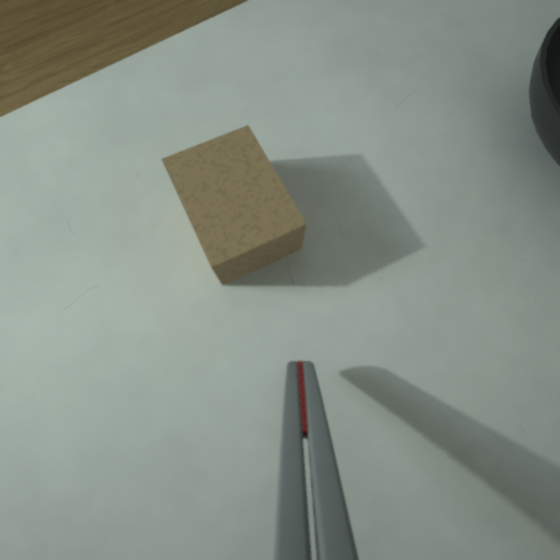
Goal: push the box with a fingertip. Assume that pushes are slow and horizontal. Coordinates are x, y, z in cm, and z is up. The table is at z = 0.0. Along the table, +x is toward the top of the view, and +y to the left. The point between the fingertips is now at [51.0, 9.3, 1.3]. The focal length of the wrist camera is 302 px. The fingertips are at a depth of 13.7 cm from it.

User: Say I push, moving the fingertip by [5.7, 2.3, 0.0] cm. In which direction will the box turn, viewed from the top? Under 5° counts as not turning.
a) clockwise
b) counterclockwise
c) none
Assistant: c
